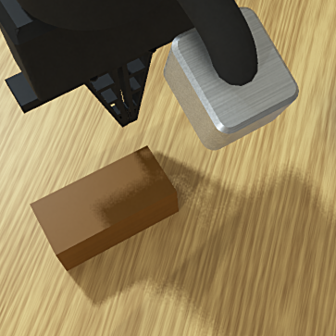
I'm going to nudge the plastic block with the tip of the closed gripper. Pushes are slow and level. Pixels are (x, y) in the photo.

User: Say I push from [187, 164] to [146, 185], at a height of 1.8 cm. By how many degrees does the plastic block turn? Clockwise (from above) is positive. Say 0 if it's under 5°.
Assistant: 0
